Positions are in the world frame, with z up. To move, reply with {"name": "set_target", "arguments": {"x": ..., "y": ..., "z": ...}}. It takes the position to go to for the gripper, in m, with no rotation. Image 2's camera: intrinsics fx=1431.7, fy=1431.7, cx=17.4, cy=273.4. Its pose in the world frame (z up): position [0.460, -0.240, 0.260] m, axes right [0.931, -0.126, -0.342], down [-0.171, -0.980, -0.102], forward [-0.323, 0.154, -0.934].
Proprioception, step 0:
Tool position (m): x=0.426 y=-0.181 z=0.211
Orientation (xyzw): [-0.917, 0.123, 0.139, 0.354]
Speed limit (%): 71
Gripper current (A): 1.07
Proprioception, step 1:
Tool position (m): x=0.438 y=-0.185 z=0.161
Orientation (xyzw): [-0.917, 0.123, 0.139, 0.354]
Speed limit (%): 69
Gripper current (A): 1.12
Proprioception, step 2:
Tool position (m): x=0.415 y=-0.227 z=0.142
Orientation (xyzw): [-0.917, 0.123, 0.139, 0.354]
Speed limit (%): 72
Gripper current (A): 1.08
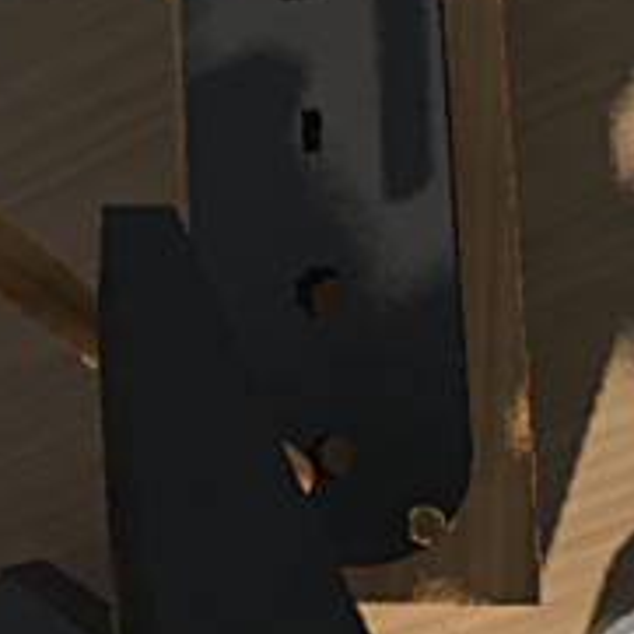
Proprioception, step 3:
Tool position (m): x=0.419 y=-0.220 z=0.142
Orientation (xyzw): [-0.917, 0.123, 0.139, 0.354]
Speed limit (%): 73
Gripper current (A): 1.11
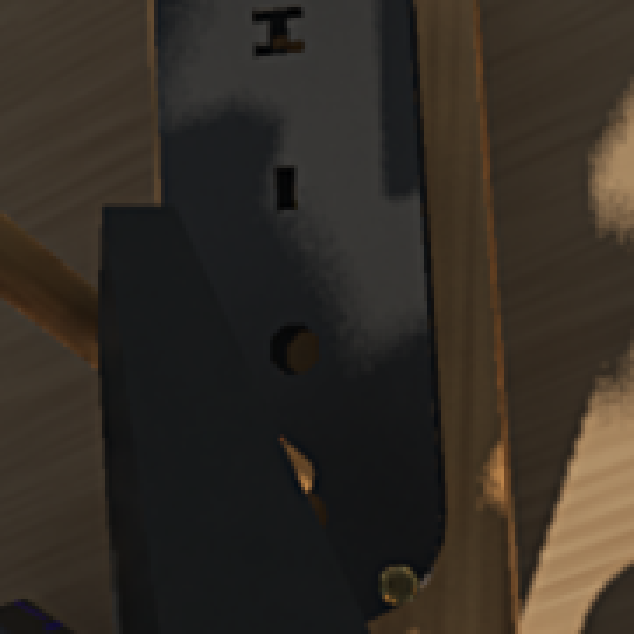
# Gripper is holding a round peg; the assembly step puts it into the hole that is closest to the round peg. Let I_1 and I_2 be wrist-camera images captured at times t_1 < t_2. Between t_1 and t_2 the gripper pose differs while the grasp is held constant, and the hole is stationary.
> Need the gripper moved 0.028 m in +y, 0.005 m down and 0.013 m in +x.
{"name": "set_target", "arguments": {"x": 0.432, "y": -0.192, "z": 0.137}}
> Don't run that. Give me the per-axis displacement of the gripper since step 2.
x=0.004 y=0.007 z=0.000
